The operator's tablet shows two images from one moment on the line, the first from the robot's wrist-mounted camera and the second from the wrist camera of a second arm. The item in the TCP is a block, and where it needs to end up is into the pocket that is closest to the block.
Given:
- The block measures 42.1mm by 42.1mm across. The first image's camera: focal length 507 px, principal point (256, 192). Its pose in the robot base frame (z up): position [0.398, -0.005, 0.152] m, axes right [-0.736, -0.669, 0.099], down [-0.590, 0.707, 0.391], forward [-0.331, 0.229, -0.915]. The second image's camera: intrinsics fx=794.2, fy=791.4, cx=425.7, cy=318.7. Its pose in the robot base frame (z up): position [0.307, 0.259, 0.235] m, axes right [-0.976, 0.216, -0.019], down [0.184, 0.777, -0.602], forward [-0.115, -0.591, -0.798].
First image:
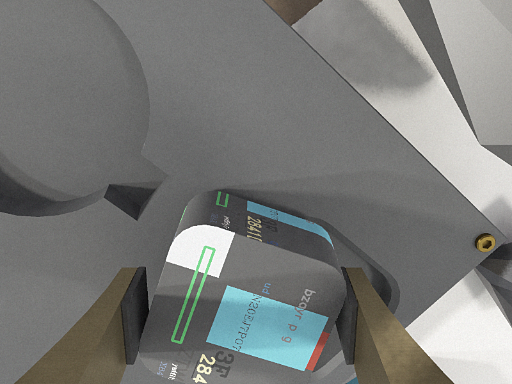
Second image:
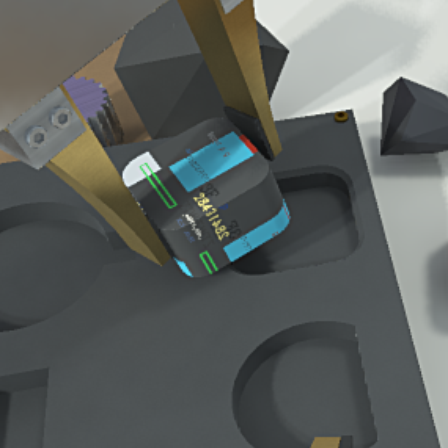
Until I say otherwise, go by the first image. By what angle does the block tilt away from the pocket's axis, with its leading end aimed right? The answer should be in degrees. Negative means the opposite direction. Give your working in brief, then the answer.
Leading end at (243, 273)
20 mm back along its center line: (241, 312)
If it were straight, that would be at (249, 317)
The difference has a component of 6.6 px left
At about 4.1 px/mm, that's 6.6 / 4.1 = 1.6 mm
Its rear end leans asin(1.6 / 20) = 5° that way, so its leading end points right
So: 5

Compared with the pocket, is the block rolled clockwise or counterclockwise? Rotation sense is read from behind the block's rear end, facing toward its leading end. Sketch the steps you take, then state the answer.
Across its leading end, its midline runs from (171, 250) to (312, 296)
Matched to the pocket, that would run from (185, 227) to (297, 317)
So it's rolled about 22° counterclockwise
So: counterclockwise

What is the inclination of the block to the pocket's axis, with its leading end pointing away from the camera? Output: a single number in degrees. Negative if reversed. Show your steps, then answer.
Leading end at (243, 273)
20 mm back along its center line: (241, 312)
If it were straight, that would be at (249, 317)
The difference has a component of 6.8 px towards the camera
At about 3.37 px/mm, that's 6.8 / 3.37 = 2.0 mm
Its rear end leans asin(2.0 / 20) = 6° that way, so its leading end points away from the camera
So: 6

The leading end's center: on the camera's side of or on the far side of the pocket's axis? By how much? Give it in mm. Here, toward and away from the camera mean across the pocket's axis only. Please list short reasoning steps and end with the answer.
The first image: leading end at (243, 273), pocket at (301, 307)
The second image: leading end at (220, 219), pocket at (289, 217)
Let g be the gap along the axis, d the offset away from the first image's camera, and s the offset to the right in the first image
s ≈ -14.5 mm
In the first image it looks -13.3 mm out along the axis: 0.61 g + 0.79 d + 0.06 s = -13.3
In the second image it looks 4.1 mm out along the axis: 0.71 g - 0.44 d + 0.55 s = 4.1
Solving: g = 4.9 mm, d = -19.5 mm
So: camera's side, 19.5 mm

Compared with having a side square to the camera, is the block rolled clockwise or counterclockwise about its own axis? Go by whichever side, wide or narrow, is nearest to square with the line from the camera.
clockwise

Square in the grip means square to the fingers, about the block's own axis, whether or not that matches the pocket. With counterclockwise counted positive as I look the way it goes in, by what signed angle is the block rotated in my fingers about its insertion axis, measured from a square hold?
-20°

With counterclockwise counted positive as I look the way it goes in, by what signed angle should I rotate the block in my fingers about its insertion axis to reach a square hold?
20°

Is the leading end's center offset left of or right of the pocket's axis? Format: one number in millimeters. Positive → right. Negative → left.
-14.5

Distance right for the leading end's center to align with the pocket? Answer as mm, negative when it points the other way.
14.5
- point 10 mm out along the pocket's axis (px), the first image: (307, 327)
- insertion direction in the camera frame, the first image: [-0.10, -0.39, 0.92]
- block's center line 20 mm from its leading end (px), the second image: (199, 180)
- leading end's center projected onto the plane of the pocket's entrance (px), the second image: (223, 229)
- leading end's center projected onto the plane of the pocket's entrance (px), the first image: (241, 264)

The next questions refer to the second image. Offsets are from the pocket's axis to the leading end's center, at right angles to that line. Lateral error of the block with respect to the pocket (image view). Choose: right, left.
Left

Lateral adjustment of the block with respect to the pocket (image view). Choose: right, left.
Right

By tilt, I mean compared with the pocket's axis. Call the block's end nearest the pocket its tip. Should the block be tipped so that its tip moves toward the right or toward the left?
Its tip should move toward the left.
